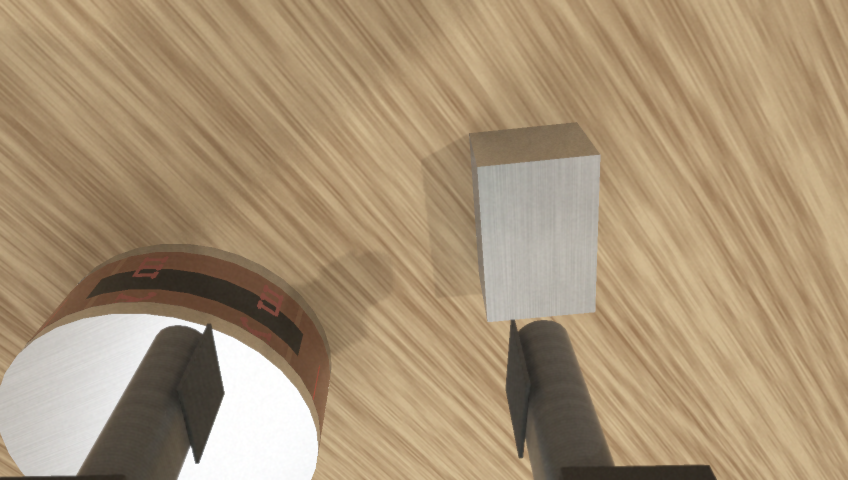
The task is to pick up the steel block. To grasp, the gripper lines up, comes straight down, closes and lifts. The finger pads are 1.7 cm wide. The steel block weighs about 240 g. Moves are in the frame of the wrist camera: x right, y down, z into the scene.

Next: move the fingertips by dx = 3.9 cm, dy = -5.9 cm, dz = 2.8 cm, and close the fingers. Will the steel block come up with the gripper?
No.
